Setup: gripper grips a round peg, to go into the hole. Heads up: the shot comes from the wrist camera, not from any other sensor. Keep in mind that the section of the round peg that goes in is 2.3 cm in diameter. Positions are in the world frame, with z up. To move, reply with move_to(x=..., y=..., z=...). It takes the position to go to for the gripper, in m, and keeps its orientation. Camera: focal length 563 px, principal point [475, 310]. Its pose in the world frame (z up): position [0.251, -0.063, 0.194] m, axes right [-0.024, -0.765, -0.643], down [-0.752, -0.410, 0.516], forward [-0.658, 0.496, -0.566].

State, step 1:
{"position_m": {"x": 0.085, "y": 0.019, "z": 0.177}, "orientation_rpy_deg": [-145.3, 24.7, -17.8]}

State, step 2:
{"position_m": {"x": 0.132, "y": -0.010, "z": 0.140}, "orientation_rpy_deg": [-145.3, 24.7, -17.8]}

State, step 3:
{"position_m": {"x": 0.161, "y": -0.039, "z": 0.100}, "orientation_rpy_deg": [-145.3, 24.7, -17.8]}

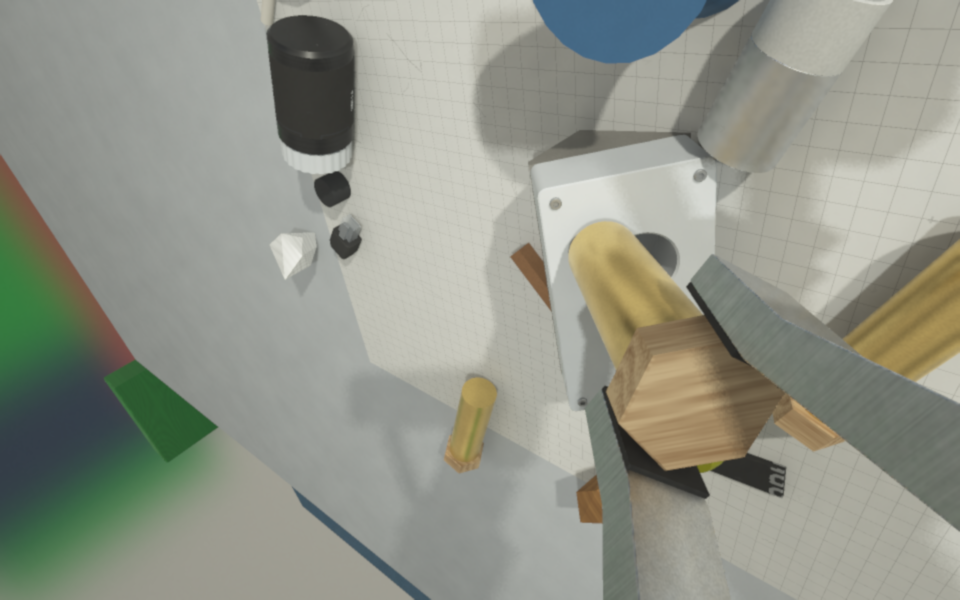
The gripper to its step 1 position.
move_to(x=0.085, y=0.019, z=0.177)

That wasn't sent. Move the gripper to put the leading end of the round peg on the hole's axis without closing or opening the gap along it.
move_to(x=0.152, y=-0.052, z=0.090)
